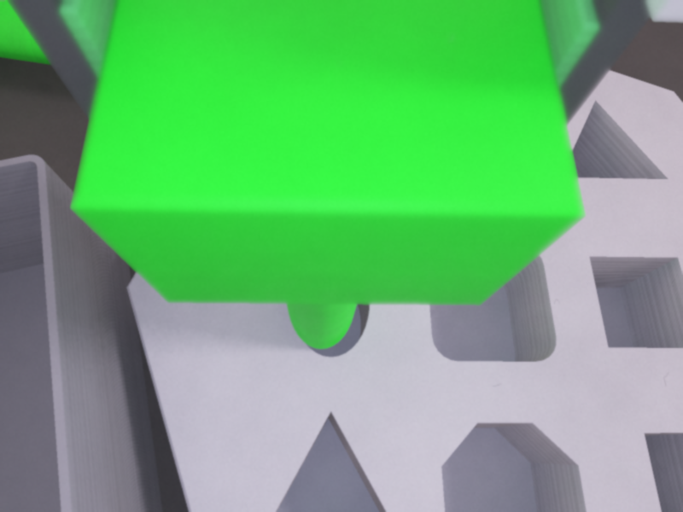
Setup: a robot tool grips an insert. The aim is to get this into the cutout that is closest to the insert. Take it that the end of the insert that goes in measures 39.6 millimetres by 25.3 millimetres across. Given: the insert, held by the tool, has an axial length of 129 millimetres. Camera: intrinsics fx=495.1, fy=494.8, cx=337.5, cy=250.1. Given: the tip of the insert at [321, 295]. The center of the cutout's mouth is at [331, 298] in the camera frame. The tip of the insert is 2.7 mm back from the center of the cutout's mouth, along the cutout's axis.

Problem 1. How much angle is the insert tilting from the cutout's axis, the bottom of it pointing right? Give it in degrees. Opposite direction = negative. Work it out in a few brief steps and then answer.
Bottom at [321, 295]
50 mm back along its center line: [323, 244]
If it were straight, that would be at [323, 243]
The difference has a component of 0.3 px right
At about 3.64 px/mm, that's 0.3 / 3.64 = 0.1 mm
Its back end leans asin(0.1 / 50) = 0° that way
Answer: 0
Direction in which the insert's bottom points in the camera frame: [-0.04, 0.36, 0.93]
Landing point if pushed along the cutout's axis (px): [321, 297]
